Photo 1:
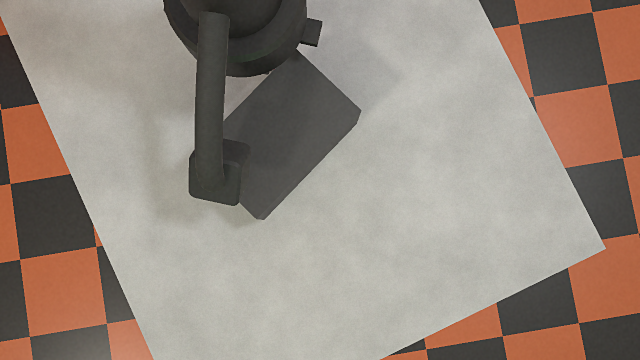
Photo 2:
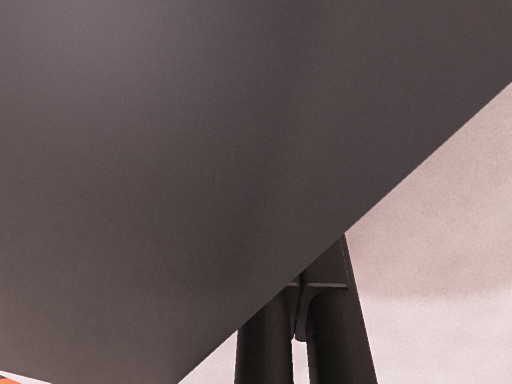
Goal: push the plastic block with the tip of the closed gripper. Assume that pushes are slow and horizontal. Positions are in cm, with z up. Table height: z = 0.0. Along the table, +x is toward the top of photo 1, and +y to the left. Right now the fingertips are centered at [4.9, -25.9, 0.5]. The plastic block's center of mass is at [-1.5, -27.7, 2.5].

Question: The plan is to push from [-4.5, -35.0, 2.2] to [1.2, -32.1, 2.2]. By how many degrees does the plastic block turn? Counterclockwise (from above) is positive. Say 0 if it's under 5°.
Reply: 28
